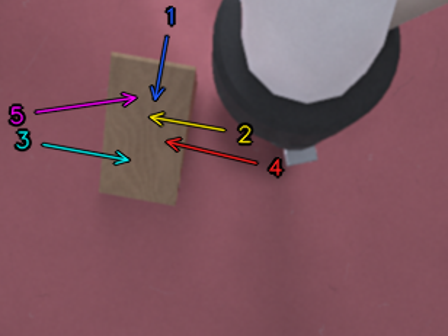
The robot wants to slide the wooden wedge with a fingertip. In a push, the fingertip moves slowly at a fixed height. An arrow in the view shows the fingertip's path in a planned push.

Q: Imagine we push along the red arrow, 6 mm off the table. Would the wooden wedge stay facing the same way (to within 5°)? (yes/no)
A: no
